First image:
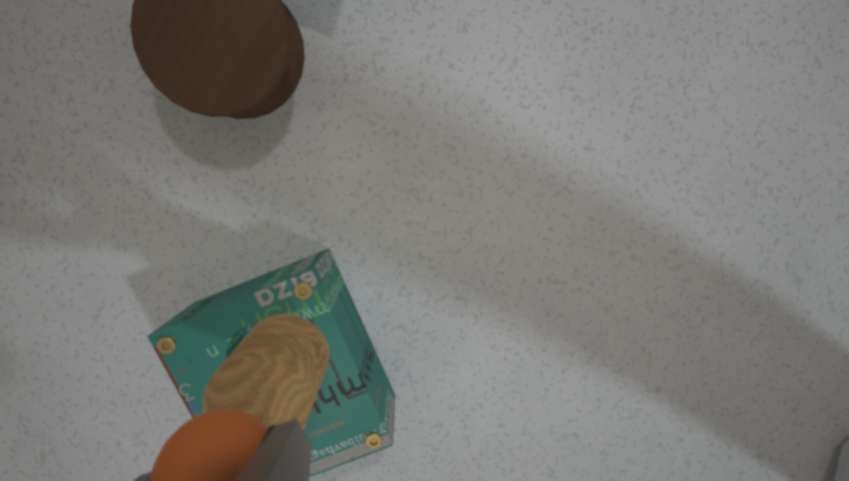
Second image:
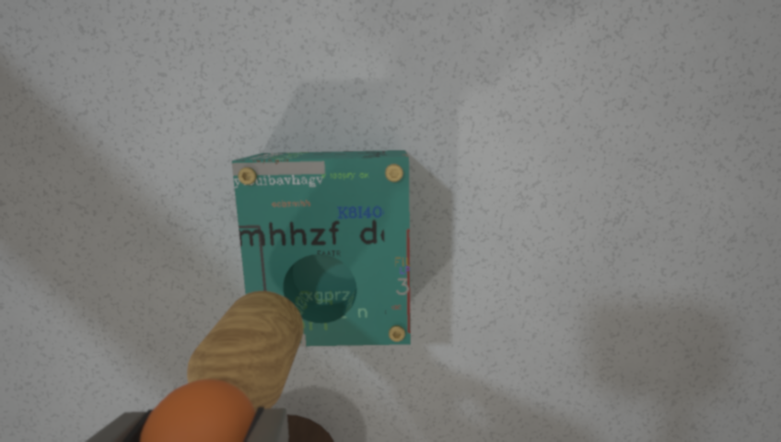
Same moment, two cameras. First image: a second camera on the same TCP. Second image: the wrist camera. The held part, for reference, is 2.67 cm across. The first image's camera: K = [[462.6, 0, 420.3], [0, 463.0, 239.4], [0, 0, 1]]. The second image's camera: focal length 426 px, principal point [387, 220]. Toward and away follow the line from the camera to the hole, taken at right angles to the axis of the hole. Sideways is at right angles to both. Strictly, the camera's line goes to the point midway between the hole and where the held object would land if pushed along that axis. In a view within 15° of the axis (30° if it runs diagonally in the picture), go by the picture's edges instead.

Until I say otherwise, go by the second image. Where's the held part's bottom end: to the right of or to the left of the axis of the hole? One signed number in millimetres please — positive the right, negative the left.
-11.6
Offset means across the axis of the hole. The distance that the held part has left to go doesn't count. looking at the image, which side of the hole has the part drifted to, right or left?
left
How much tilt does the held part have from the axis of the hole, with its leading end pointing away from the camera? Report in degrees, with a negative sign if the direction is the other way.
+1
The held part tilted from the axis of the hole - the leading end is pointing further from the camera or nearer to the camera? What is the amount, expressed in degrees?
Further, 1 degree
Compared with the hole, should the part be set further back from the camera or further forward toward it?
Further forward
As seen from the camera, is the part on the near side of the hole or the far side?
far
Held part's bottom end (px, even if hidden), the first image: [287, 353]
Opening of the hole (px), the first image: [265, 359]
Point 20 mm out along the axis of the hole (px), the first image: [247, 387]
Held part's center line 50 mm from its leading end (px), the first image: [224, 460]
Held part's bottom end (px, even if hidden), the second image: [264, 326]
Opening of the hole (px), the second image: [319, 289]
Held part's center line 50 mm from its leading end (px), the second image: [207, 426]
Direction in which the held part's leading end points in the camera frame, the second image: [-0.02, -0.21, 0.98]
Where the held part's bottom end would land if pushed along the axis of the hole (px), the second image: [278, 303]
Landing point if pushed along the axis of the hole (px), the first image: [300, 330]
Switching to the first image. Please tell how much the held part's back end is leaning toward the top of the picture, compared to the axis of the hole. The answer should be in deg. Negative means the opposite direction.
-1
